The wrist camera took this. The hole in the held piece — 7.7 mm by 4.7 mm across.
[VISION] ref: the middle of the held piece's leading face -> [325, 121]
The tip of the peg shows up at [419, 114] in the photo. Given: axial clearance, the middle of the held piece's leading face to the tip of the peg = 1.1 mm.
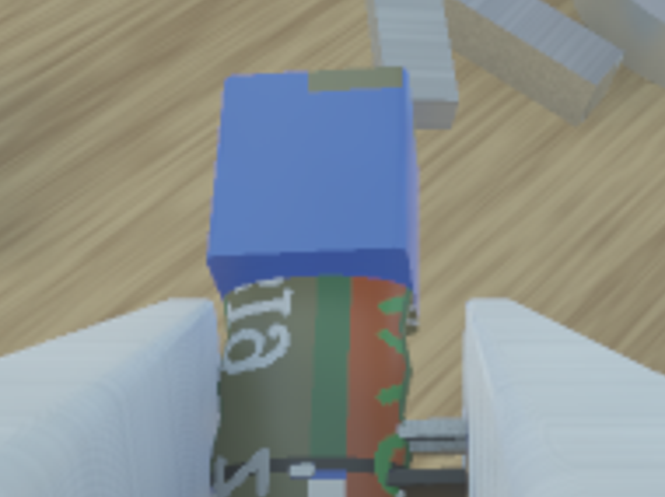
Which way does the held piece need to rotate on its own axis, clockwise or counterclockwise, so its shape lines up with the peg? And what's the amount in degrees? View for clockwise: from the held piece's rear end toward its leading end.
clockwise, 14.6°

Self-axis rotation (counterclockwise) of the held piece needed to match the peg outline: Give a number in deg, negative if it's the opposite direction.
-14.6

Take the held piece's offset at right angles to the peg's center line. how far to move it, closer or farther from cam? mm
farther, 1.8 mm

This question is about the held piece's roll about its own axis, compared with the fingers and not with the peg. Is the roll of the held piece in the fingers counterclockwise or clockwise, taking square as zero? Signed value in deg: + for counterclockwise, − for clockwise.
+4.6

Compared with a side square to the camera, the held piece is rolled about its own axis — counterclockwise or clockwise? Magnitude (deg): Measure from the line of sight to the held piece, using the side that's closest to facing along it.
counterclockwise, 10.3°

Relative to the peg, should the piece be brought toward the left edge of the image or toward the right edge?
It should be brought toward the right edge.

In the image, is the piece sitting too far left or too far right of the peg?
Left

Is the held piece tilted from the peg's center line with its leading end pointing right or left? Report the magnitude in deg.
right, 6.3°

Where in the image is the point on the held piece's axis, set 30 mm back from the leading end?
[313, 393]

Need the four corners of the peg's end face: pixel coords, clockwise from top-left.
[387, 98], [459, 101], [450, 129], [381, 127]

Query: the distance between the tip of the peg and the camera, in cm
11.8 cm

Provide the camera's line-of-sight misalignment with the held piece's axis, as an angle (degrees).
48.8°

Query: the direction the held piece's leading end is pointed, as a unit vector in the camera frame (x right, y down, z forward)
[0.00, -0.89, 0.46]

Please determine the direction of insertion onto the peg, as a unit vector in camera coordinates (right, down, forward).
[-0.11, -0.88, 0.46]

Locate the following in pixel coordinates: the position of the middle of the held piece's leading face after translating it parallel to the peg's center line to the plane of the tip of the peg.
[325, 112]
